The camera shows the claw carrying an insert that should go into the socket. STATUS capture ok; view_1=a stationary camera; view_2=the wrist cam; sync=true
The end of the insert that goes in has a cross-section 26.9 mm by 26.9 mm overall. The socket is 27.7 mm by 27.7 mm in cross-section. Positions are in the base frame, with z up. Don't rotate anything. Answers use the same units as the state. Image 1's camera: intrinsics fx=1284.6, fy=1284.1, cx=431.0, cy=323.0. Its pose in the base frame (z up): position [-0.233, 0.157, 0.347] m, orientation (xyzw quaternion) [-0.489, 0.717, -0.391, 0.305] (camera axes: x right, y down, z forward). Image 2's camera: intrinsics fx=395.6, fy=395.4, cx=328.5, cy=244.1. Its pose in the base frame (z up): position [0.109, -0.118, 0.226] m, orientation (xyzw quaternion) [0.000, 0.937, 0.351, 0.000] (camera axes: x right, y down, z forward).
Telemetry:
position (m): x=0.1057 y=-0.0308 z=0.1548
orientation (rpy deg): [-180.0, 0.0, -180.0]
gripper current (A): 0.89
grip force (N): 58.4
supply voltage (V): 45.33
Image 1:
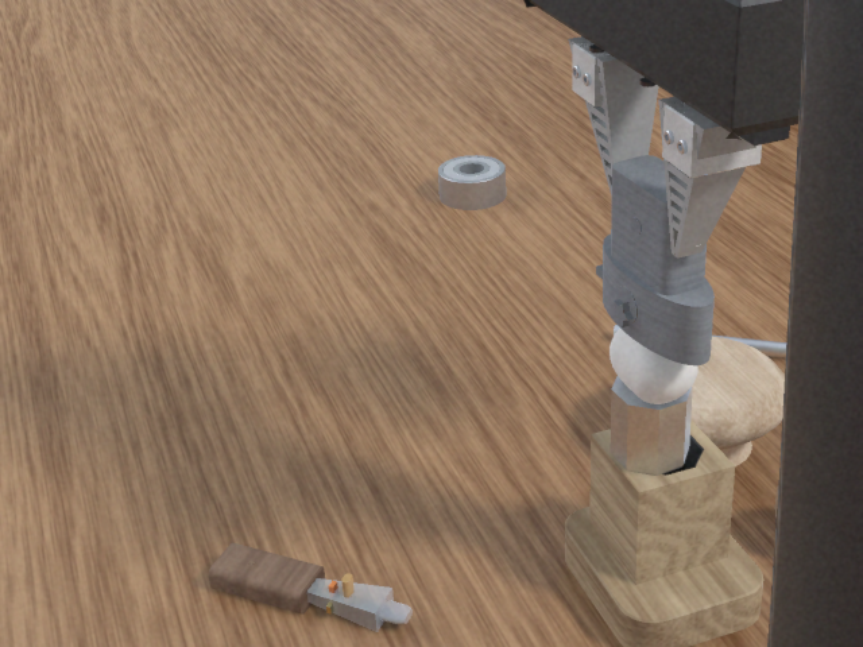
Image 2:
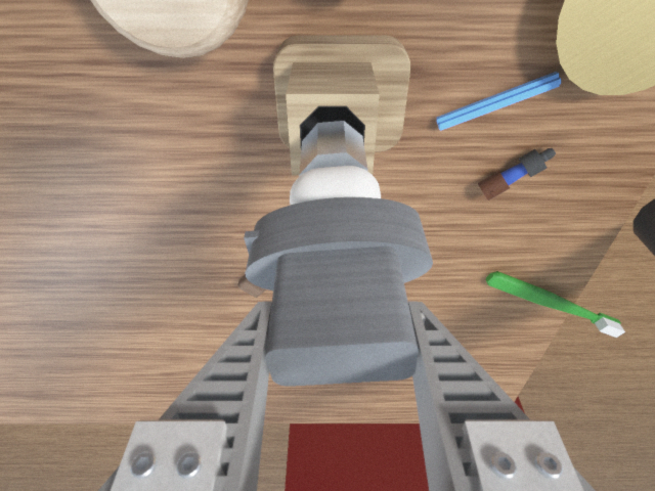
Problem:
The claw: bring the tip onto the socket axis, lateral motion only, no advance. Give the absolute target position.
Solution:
x=0.1061 y=-0.0358 z=0.1548
